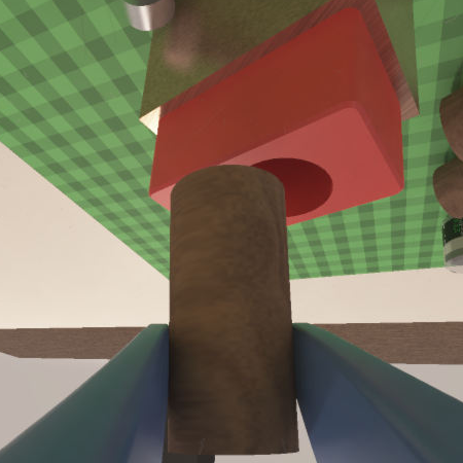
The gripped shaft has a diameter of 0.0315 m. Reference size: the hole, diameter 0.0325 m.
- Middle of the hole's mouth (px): (281, 191)
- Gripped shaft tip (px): (227, 198)
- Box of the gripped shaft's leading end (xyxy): [170, 164, 284, 225]
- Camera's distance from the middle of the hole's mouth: 14.8 cm
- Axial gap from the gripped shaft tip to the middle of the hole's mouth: 16.6 mm
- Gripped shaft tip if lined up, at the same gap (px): (279, 236)
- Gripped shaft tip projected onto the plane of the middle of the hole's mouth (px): (231, 148)
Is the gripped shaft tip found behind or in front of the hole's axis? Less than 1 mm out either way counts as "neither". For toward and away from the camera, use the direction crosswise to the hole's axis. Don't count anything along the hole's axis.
In front
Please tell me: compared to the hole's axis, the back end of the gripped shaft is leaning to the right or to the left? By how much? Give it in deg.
Right, 5 degrees
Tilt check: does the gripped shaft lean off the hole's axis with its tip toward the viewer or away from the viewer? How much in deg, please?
Toward, 3 degrees
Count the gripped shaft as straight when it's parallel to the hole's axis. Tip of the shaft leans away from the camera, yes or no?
No
